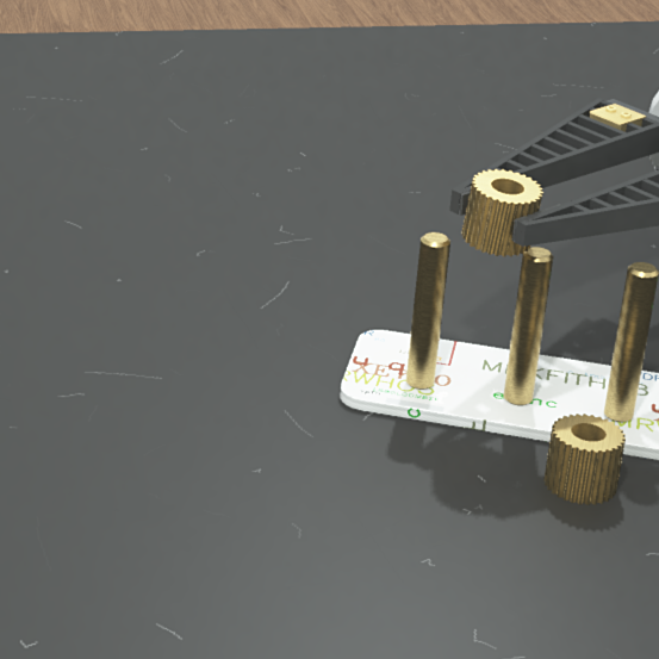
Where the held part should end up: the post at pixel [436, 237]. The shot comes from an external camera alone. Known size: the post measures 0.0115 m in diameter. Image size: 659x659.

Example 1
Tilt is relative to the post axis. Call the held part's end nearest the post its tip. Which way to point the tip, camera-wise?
Toward the camera.

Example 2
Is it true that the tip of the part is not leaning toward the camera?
Yes

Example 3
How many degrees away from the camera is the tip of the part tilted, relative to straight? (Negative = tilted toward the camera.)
4°

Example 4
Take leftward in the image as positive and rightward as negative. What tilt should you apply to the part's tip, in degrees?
-4°

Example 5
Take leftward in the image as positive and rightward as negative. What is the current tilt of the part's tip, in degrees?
4°

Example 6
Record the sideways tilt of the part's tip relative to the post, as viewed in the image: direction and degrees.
Left, 4°

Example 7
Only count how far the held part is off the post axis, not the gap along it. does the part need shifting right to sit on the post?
no
